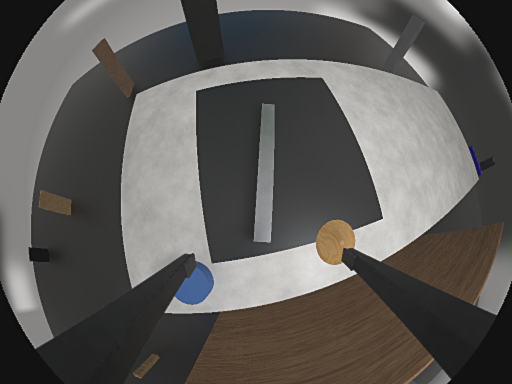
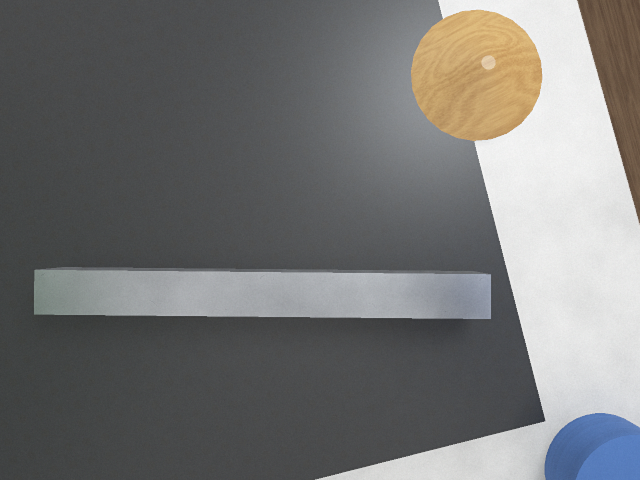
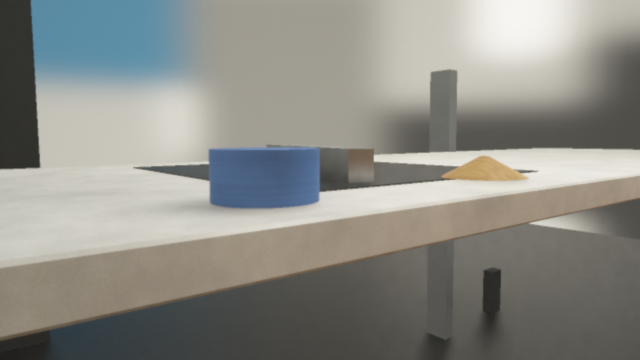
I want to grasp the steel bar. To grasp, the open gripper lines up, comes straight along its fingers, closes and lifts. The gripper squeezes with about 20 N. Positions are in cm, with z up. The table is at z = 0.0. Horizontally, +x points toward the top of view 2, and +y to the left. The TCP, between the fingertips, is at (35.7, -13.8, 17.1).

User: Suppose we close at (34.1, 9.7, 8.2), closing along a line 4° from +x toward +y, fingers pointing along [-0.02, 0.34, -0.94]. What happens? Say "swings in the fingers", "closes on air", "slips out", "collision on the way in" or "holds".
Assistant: closes on air
